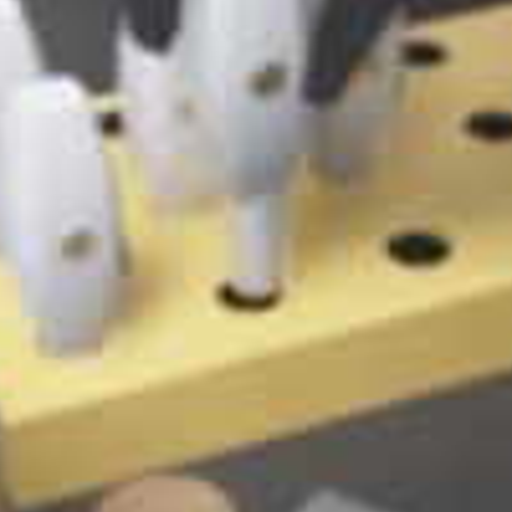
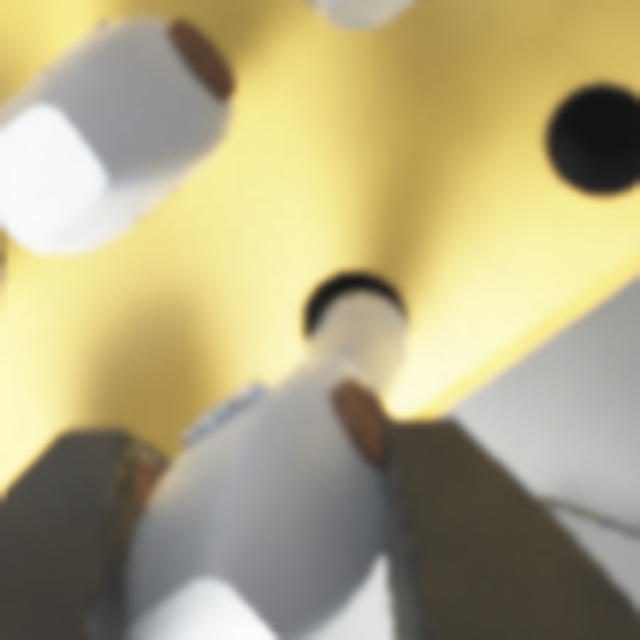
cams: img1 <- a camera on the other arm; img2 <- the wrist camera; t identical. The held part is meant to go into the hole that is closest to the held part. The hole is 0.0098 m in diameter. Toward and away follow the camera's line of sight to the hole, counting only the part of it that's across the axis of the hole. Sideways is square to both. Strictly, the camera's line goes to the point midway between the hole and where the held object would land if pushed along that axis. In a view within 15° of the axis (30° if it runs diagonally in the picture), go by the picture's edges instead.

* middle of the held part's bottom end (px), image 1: (259, 278)
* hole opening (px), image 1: (249, 294)
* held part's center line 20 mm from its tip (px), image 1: (253, 166)
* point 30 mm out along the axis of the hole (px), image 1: (249, 115)
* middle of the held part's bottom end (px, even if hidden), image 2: (365, 337)
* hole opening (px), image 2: (354, 324)
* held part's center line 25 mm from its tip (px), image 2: (307, 448)
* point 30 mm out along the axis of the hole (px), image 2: (290, 426)
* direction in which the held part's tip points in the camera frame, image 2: [0.24, -0.32, 0.92]
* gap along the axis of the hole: 3 mm
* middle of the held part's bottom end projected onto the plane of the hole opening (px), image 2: (371, 327)
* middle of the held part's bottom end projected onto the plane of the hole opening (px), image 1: (259, 296)

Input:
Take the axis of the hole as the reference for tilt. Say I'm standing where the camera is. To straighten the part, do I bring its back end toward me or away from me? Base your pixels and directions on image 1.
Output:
Away

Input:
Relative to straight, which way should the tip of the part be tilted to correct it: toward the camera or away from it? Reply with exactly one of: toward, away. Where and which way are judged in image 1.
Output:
toward

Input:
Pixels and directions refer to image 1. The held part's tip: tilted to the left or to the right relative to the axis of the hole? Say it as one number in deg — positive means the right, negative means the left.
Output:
3

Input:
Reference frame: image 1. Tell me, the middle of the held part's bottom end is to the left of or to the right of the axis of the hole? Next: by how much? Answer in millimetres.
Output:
2 mm right

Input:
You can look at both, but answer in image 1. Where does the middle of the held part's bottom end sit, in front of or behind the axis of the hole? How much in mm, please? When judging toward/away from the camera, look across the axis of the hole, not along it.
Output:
1 mm in front
